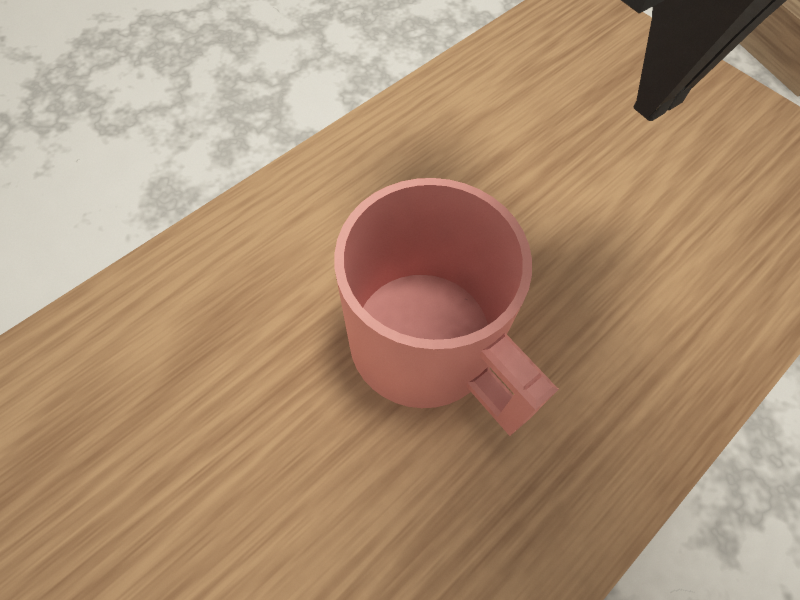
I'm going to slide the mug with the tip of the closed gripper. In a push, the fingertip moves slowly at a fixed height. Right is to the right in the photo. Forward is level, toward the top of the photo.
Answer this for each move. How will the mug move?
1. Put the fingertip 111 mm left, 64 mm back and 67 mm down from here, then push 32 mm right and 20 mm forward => It slides along with almost no turn.
